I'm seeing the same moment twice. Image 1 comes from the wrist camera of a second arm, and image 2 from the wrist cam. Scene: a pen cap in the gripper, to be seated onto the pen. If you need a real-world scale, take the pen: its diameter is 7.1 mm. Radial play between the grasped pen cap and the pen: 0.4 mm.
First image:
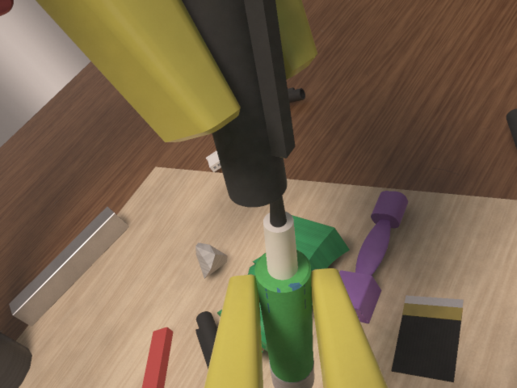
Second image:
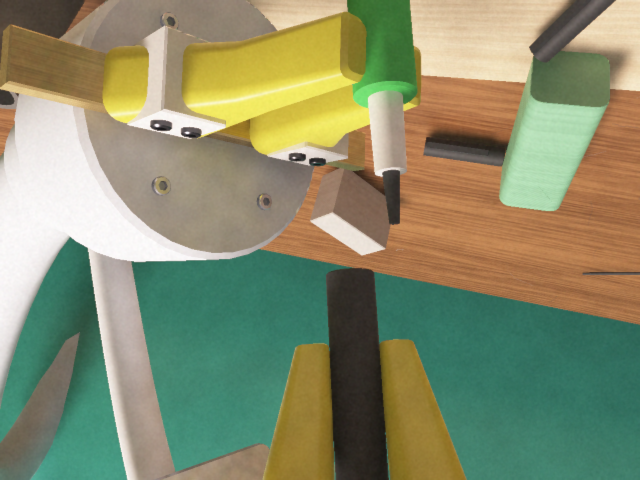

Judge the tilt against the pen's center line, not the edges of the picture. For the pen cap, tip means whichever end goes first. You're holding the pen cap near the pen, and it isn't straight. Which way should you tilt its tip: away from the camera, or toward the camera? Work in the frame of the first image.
away
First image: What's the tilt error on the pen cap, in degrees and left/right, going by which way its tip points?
4° right
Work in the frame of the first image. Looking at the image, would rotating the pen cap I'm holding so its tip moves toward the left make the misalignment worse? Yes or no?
No
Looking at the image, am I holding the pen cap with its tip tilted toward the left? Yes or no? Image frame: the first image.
No
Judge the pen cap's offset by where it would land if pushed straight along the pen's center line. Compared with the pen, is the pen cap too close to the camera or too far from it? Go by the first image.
Too close
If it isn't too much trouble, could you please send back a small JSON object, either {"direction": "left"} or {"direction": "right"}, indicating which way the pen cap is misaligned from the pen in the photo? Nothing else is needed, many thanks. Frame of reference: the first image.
{"direction": "left"}
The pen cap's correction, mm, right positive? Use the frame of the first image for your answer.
3 mm
